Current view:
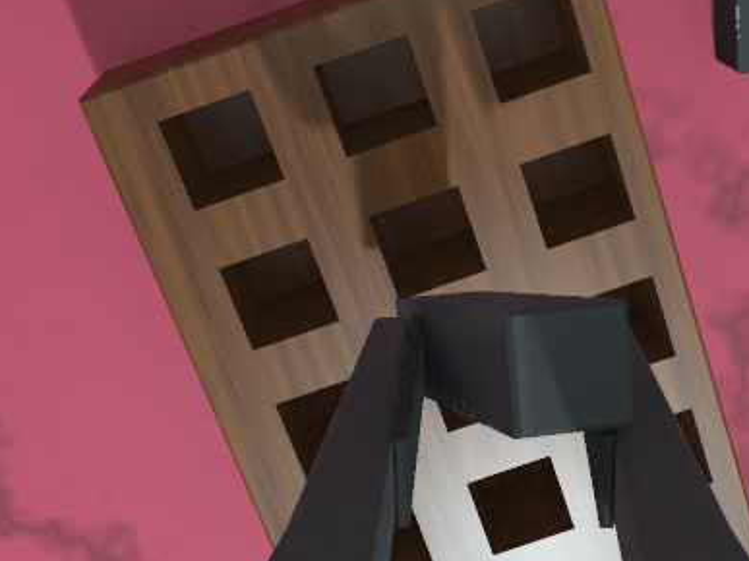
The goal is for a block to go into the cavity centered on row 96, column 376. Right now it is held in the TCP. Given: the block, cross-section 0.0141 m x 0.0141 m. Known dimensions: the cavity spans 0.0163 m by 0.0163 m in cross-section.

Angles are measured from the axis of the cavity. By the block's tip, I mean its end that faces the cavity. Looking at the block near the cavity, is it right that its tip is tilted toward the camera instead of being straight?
No
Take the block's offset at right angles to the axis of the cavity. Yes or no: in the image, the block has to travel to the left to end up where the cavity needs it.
Yes
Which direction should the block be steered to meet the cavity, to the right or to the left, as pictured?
It should be steered to the left.
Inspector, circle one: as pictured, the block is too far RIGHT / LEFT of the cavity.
Right
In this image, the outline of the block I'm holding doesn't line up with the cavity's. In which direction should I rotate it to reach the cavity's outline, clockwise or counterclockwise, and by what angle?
Counterclockwise, 16°.
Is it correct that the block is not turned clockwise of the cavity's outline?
No
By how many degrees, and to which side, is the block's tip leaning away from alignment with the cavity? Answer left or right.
11 degrees, left
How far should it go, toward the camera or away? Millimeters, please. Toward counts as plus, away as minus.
+37 mm
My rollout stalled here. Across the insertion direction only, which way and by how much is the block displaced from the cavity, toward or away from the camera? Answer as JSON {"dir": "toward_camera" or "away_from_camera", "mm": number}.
{"dir": "away_from_camera", "mm": 37}
